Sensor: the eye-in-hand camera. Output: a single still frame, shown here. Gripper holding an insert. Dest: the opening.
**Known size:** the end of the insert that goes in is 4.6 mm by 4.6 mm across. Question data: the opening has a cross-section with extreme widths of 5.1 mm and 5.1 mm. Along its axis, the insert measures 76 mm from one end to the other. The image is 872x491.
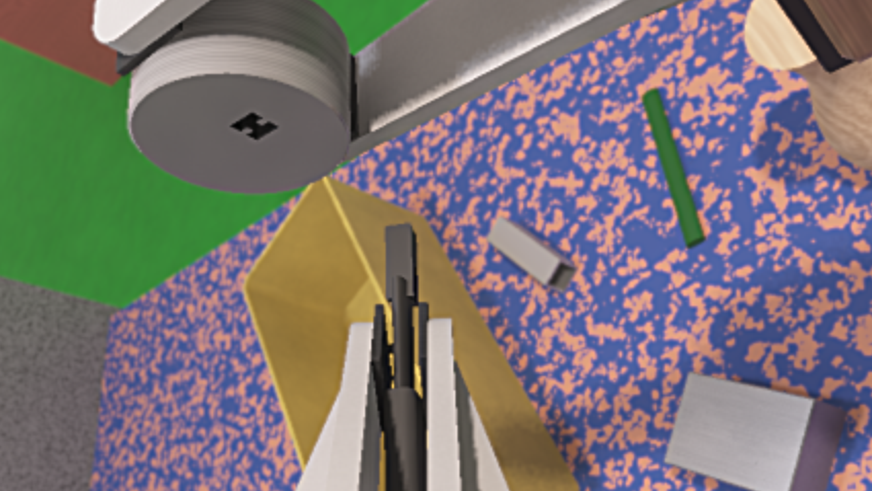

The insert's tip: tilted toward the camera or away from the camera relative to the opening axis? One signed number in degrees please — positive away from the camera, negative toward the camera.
2
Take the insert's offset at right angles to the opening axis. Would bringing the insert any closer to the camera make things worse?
No
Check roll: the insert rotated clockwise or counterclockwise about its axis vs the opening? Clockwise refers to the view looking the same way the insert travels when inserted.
clockwise
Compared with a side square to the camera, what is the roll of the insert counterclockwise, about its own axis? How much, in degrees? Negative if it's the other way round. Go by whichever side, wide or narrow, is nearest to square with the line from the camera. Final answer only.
13
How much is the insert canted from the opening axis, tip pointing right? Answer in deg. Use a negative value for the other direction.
0
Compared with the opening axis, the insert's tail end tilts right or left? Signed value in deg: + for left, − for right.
0
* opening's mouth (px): (254, 126)
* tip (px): (401, 230)
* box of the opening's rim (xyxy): [230, 113, 278, 139]
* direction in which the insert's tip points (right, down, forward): [-0.04, -0.92, 0.39]
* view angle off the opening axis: 56°
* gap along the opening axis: 0.0029 m
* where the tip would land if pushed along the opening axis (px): (400, 215)
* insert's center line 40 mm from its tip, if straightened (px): (407, 453)
